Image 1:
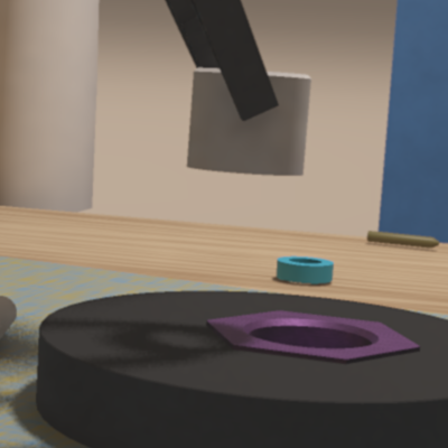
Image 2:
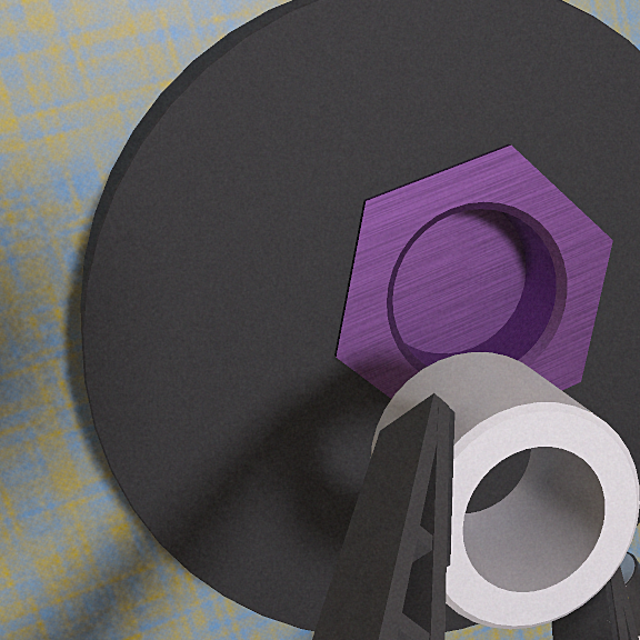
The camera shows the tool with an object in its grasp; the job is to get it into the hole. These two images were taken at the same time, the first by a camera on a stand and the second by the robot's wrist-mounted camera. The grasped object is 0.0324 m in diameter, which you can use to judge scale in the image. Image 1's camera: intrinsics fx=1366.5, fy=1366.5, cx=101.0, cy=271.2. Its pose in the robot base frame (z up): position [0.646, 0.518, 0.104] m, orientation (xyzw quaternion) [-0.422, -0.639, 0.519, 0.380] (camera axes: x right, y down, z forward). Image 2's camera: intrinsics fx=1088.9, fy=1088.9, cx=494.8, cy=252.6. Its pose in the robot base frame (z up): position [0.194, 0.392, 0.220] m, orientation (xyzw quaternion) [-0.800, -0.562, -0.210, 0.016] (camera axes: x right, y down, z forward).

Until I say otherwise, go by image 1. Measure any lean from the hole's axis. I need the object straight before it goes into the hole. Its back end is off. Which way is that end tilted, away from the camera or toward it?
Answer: Away from the camera.

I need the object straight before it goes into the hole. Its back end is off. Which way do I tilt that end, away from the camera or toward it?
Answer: Toward the camera.

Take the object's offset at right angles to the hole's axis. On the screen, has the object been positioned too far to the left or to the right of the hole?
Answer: It has been positioned too far to the left.

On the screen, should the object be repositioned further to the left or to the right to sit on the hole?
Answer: It should be repositioned further to the right.
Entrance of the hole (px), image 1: (310, 333)
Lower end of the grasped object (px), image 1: (244, 170)
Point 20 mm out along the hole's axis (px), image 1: (315, 263)
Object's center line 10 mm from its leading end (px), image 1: (247, 134)
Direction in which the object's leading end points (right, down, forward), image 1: [-0.06, 0.99, 0.13]
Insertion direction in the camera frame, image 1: [-0.05, 0.98, 0.17]
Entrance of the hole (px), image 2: (479, 296)
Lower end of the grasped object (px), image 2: (470, 451)
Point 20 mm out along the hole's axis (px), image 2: (517, 323)
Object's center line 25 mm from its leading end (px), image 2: (529, 513)
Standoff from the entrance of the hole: 45 mm
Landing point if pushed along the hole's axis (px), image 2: (394, 365)
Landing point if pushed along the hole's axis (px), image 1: (234, 328)
